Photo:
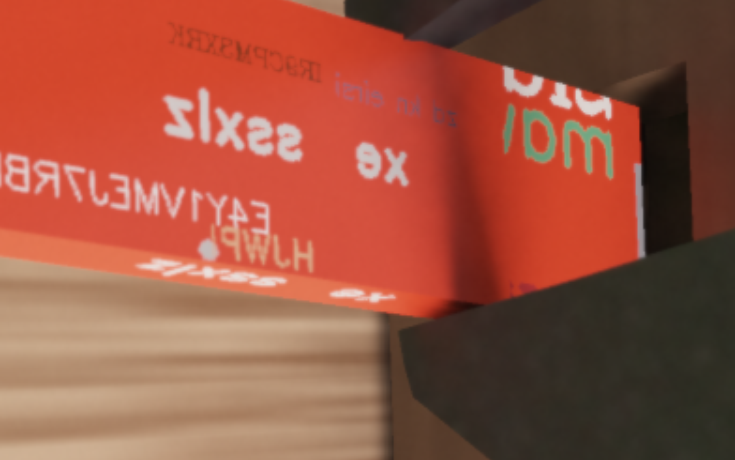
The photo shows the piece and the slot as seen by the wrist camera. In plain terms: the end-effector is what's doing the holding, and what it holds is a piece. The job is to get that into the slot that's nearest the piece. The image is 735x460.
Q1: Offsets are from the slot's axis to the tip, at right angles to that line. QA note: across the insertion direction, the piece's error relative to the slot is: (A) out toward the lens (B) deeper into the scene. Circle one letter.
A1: B
